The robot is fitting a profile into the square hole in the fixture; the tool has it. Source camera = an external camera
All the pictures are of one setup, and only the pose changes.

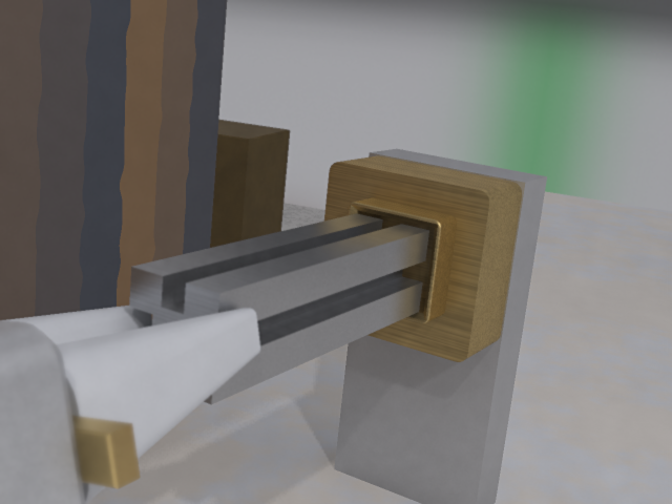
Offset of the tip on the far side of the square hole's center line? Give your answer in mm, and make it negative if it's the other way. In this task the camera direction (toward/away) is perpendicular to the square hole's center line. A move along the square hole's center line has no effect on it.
-0.1
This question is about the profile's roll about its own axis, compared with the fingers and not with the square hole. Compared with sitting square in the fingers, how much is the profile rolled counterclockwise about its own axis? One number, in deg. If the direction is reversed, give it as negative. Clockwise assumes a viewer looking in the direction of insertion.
-13.3
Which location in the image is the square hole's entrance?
[387, 262]
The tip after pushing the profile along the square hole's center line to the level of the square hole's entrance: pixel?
[387, 262]

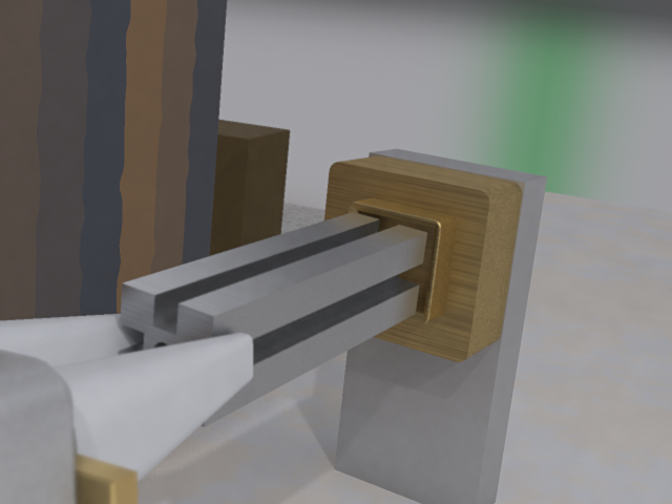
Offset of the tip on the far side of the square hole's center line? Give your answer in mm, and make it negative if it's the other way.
-2.8
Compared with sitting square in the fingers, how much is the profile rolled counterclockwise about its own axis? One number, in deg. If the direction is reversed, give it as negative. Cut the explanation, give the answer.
-9.3
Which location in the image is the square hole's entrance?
[387, 262]
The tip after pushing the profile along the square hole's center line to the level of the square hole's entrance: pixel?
[393, 259]

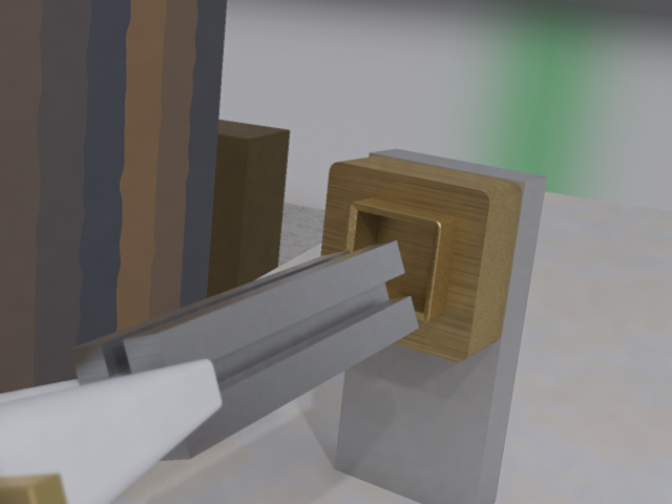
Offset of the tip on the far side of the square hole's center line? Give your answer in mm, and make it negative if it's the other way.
-4.2
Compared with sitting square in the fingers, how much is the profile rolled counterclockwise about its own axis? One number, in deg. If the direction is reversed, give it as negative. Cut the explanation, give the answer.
0.0
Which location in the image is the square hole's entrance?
[387, 262]
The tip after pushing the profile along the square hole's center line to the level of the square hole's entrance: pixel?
[404, 278]

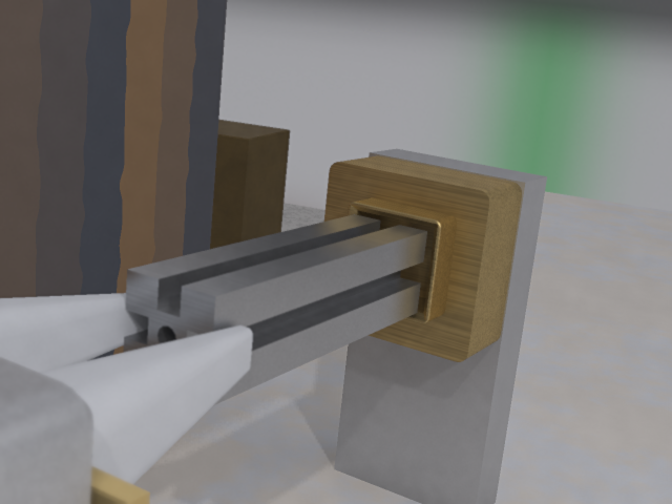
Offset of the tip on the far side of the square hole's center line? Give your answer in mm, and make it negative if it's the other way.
0.0
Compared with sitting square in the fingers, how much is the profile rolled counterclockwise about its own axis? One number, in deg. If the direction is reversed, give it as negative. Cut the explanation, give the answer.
0.0
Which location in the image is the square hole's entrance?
[387, 262]
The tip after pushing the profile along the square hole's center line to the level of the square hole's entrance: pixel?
[387, 262]

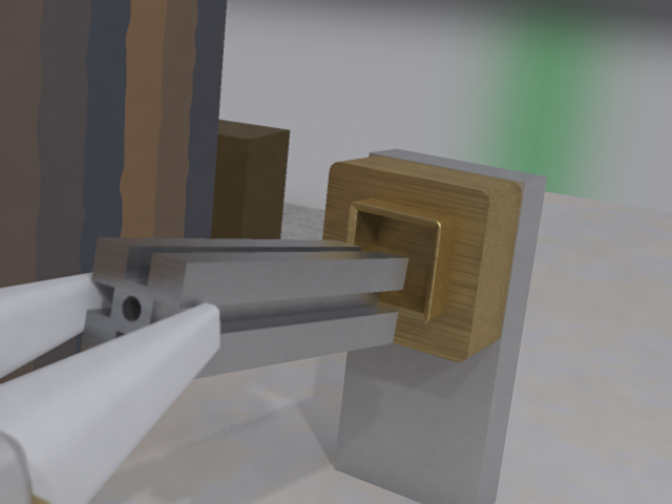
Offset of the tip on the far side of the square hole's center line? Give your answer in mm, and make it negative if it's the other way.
4.3
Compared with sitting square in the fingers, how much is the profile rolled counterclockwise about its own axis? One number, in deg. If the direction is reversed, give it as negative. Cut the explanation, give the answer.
-0.2
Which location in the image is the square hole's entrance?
[387, 262]
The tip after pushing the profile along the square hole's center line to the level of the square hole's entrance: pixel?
[384, 282]

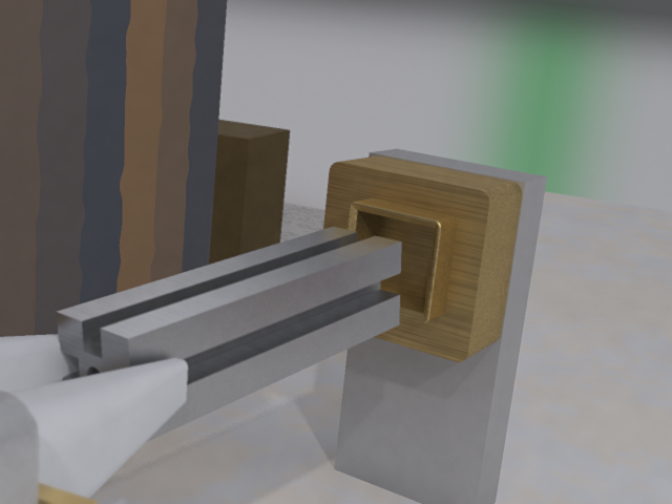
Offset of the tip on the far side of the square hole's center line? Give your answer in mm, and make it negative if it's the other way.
2.2
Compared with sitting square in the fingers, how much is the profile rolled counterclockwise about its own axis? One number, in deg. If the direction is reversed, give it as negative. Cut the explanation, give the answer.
-0.2
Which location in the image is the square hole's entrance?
[387, 262]
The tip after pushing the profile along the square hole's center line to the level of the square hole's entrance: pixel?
[384, 268]

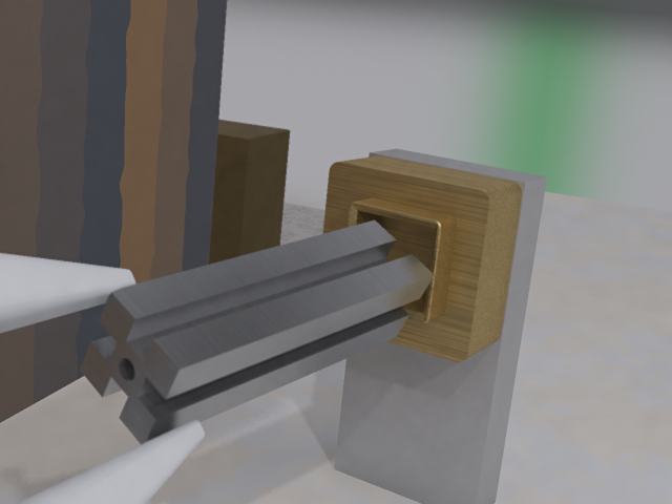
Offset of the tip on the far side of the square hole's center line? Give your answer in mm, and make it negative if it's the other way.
-1.2
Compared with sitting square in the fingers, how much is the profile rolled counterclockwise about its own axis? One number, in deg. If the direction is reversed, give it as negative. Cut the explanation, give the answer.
26.5
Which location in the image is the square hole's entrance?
[387, 262]
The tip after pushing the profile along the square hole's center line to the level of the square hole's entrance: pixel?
[395, 275]

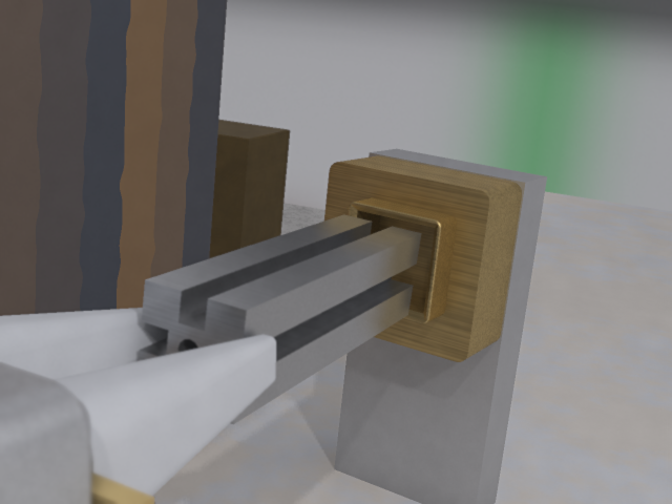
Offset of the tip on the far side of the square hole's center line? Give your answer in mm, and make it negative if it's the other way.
0.6
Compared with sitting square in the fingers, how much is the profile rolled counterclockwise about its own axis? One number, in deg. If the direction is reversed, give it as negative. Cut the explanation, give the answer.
-6.3
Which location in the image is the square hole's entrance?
[387, 262]
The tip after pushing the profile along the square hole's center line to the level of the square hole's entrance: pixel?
[385, 261]
